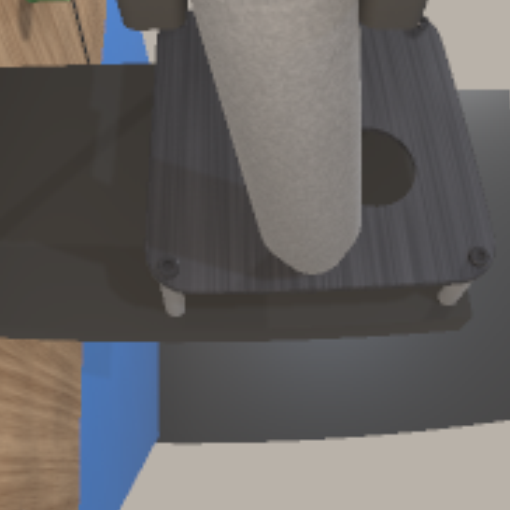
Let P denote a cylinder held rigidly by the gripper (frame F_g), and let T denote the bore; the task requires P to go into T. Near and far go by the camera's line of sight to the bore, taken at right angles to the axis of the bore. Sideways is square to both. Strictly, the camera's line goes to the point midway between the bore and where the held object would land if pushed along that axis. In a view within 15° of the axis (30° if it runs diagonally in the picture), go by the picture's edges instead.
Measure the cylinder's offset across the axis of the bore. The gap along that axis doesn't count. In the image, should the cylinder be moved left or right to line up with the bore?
Right
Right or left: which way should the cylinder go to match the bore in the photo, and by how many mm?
Right, 7.0 mm
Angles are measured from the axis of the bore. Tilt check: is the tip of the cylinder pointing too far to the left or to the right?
right
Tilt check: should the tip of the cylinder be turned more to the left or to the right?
left
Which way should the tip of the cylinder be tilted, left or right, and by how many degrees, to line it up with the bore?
Left, 10 degrees
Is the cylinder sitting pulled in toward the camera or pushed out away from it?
Pulled in toward the camera, 26.3 mm.
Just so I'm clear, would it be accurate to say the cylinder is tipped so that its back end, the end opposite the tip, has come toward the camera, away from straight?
Yes
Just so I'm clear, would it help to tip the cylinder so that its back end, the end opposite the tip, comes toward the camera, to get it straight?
No
